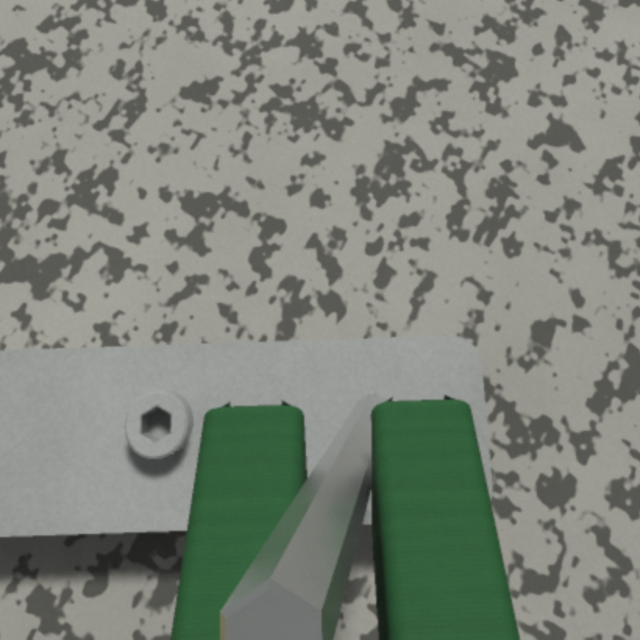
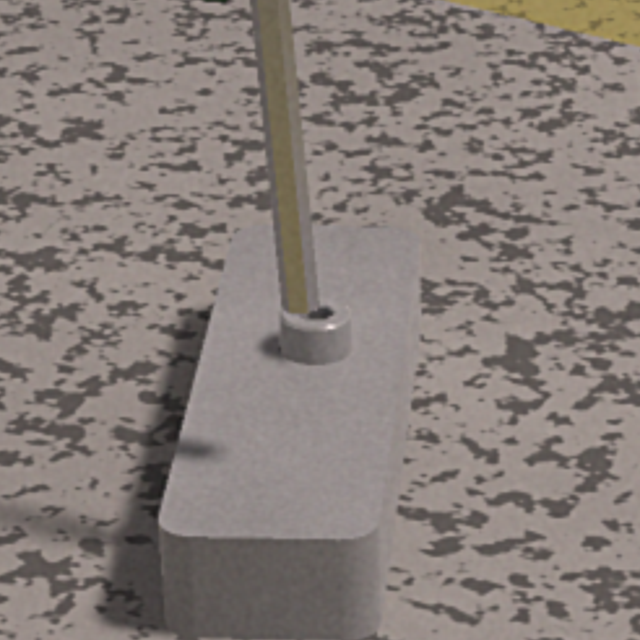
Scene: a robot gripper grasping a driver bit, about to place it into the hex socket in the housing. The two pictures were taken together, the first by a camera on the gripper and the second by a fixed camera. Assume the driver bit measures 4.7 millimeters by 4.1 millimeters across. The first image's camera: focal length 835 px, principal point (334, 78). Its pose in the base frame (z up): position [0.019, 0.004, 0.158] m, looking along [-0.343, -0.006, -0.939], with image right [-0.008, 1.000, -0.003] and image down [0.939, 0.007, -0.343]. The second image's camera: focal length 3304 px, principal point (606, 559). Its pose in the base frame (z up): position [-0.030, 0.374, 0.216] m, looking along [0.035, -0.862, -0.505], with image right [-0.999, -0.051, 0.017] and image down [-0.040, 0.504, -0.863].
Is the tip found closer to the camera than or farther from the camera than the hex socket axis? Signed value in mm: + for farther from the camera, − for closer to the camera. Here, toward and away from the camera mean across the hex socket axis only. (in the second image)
-32.7
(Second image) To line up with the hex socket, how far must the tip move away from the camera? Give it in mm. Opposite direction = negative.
32.7
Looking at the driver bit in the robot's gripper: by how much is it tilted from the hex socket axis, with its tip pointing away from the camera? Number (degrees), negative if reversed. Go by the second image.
-5.8
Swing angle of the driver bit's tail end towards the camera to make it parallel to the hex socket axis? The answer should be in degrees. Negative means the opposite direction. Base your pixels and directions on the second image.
5.8
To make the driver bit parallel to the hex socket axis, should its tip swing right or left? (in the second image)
Left
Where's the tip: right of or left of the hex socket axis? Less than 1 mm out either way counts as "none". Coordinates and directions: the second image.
Left
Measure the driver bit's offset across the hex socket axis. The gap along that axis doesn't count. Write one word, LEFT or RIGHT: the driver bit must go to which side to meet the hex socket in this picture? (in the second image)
RIGHT
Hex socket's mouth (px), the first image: (155, 424)
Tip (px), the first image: (373, 409)
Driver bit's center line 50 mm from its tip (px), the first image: (342, 481)
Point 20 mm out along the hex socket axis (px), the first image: (124, 431)
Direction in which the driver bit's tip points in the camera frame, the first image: [0.09, 0.27, 0.96]
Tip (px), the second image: (301, 309)
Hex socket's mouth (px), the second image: (315, 312)
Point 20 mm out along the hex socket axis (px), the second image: (311, 175)
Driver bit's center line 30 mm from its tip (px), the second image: (277, 75)
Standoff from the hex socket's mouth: 16.4 mm
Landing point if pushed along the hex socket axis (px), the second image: (304, 426)
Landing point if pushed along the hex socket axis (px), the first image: (369, 406)
